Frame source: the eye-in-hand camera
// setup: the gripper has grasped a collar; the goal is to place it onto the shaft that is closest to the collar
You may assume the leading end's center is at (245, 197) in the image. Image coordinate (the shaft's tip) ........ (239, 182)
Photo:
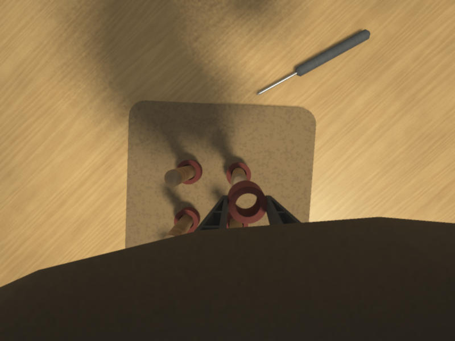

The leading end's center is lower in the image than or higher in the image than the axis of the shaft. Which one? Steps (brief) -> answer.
Leading end at (245, 197), shaft at (239, 182)
Gap along the axis ≈ 10.9 mm
Pushed straight on, it lands at (244, 194)
Its miss has a component of 12.0 px down in the image
Scale that way ≈ 1.86 px/mm
Offset = 12.0 / 1.86 = 6.5 mm
Answer: lower
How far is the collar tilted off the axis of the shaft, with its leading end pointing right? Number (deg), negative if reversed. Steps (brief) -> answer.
Leading end at (245, 197)
10 mm back along its center line: (247, 204)
If it were straight, that would be at (245, 201)
The difference has a component of 1.7 px right
At about 2.19 px/mm, that's 1.7 / 2.19 = 0.8 mm
Its back end leans asin(0.8 / 10) = 5° that way, so its leading end points left
Answer: -5
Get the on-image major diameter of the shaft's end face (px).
12 px
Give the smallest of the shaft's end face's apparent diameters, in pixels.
12 px
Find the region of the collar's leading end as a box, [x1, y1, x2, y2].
[227, 180, 263, 214]
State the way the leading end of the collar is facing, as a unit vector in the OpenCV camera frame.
[-0.04, -0.21, 0.98]
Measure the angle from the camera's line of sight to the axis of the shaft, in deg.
6°
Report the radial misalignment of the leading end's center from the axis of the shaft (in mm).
7.1 mm
